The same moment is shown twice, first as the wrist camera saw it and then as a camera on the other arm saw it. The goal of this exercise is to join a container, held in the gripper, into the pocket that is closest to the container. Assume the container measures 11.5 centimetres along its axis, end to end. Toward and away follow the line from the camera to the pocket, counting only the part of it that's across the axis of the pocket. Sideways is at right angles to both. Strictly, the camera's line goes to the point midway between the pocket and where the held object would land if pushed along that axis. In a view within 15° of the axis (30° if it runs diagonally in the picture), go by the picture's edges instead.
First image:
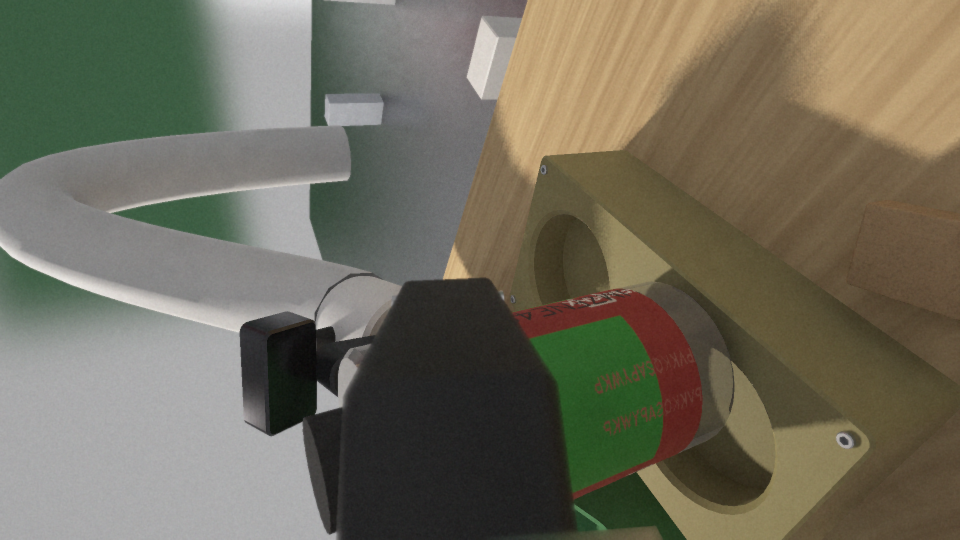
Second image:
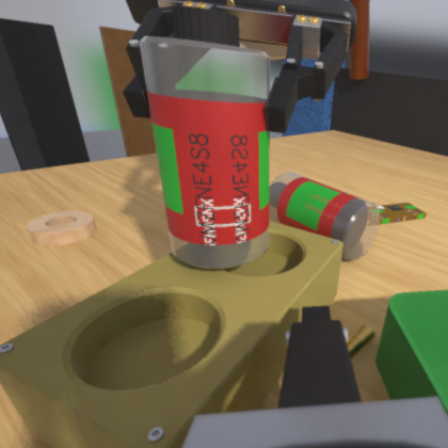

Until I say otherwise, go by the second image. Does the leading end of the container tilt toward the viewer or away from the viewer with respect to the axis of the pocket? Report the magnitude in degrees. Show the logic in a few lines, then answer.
If it were straight, the container would be seen about 60° from end-on
It's seen about 62° from end-on
Its rear end leans 62 - 60 = 2° away from the viewer, so its leading end points toward the viewer
Answer: toward, 2 degrees

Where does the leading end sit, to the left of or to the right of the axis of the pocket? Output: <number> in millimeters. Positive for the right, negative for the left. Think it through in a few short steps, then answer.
Leading end at (222, 246), pocket at (259, 249)
Gap along the axis ≈ 5.1 mm
Pushed straight in, it lands at (223, 253)
Its miss has a component of 36.3 px to the left
Scale that way ≈ 1.68 px/mm
Offset = 36.3 / 1.68 = 21.6 mm
Answer: -21.6

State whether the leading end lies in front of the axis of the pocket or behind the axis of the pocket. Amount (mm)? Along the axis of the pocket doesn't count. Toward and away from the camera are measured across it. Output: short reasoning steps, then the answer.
The second image: leading end at (222, 246), pocket at (259, 249)
The first image: leading end at (666, 360), pocket at (693, 421)
Let g be the gap along the axis, d the offset away from the second image's camera, and s the offset to the right in the second image
s ≈ -21.6 mm
In the second image it looks 2.1 mm out along the axis: 0.86 g + 0.5 d + 0.03 s = 2.1
In the first image it looks -1.0 mm out along the axis: 0.75 g - 0.59 d + 0.31 s = -1.0
Solving: g = 5.1 mm, d = -3.2 mm
Answer: in front, 3.2 mm

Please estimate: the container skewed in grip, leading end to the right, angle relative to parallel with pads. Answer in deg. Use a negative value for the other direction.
0

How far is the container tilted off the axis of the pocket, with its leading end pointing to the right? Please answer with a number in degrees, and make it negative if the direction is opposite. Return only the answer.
0
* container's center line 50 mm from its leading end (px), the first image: (542, 401)
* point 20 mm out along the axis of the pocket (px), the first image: (648, 439)
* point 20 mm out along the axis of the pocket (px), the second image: (258, 220)
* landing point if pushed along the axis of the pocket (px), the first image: (677, 357)
